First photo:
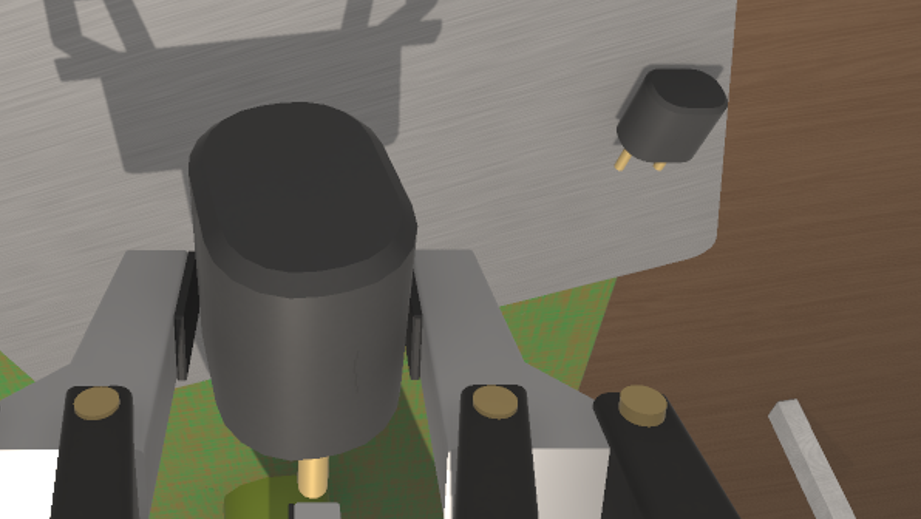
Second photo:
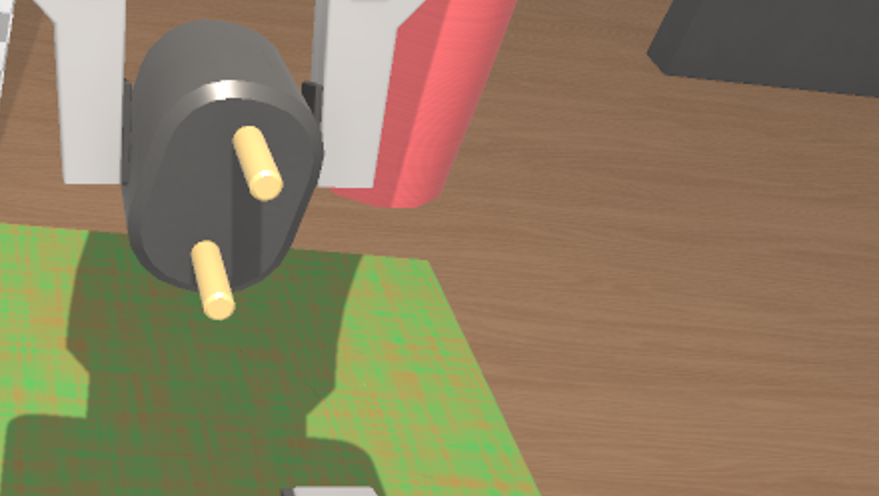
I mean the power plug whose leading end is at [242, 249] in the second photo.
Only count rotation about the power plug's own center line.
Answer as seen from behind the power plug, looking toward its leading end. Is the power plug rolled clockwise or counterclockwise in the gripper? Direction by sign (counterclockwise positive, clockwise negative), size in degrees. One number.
14

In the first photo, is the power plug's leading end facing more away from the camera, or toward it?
away

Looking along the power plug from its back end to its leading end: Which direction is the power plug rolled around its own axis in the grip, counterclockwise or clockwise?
counterclockwise
